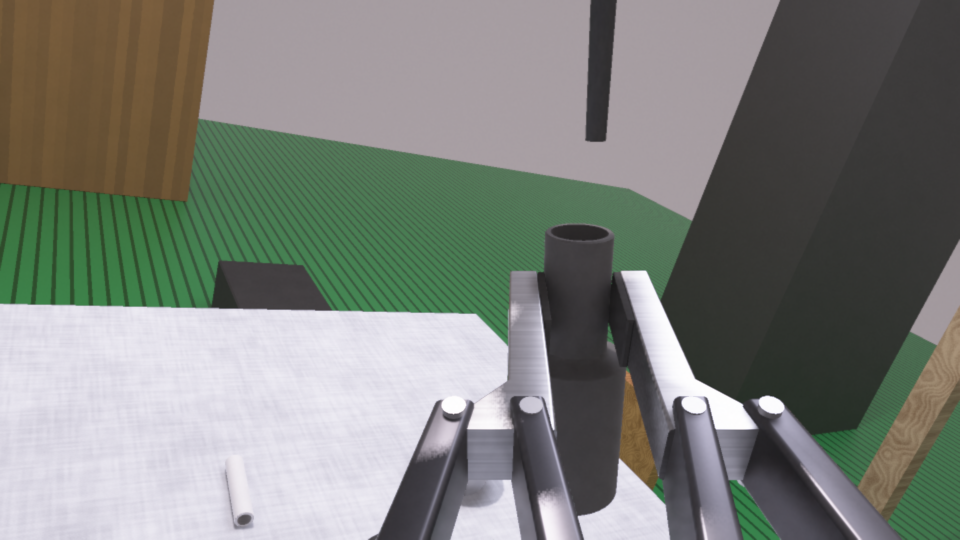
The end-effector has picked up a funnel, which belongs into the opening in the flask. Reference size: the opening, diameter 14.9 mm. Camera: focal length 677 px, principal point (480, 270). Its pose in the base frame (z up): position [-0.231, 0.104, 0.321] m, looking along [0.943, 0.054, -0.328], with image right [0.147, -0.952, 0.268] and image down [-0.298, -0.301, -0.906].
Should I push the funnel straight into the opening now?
Yes. It's lined up and straight, so push it straight in.

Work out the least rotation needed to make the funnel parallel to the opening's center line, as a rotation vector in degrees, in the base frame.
[0, 0, 0]

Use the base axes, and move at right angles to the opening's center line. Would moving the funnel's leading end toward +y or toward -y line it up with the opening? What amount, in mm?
+y, 3 mm

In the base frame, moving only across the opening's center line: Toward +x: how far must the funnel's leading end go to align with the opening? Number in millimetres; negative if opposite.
-1
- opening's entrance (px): (579, 232)
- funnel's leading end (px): (595, 140)
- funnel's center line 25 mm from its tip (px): (601, 33)
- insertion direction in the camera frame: [0.00, 0.94, 0.34]
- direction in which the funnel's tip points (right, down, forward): [0.00, 0.94, 0.34]
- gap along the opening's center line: 23 mm
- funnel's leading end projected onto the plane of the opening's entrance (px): (590, 231)
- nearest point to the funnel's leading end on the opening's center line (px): (584, 141)
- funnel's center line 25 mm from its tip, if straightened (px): (601, 33)
